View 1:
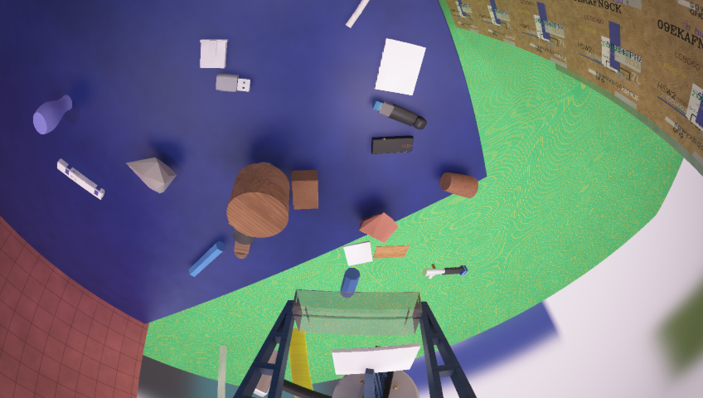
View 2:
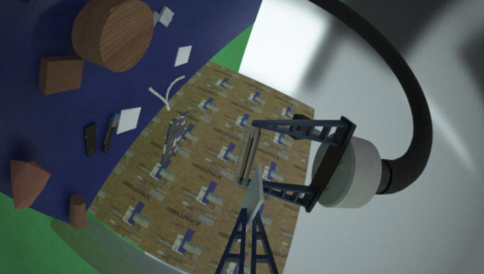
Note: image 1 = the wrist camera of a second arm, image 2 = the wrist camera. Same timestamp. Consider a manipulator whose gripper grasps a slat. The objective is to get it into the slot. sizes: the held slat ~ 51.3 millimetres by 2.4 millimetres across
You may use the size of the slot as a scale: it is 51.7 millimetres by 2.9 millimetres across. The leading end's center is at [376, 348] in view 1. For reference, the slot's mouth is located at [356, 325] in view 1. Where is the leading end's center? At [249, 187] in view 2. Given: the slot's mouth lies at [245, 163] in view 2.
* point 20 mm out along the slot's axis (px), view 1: [356, 340]
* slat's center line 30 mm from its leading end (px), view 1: [373, 366]
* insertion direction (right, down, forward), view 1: [-0.01, -0.83, -0.56]
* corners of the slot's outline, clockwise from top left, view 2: [250, 137], [253, 138], [241, 185], [238, 184]
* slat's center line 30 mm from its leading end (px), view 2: [248, 213]
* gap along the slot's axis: 16.9 mm
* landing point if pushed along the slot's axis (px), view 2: [249, 175]
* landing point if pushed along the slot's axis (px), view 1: [378, 336]

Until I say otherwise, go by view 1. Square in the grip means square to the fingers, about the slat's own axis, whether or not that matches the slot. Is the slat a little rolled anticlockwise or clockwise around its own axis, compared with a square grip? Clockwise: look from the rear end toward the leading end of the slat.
clockwise

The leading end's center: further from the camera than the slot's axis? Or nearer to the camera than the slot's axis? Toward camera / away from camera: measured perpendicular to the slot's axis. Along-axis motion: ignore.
nearer

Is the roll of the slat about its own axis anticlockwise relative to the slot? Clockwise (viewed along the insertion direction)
no

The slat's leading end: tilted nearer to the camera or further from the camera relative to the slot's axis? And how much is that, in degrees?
further, 1°

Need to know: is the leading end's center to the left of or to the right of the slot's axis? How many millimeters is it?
right, 12.1 mm

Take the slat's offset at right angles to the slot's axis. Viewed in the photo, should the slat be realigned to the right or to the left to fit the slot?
Left

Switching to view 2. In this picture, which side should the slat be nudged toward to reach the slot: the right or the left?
It should be nudged toward the left.

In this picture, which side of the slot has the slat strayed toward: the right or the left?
It has strayed toward the right.
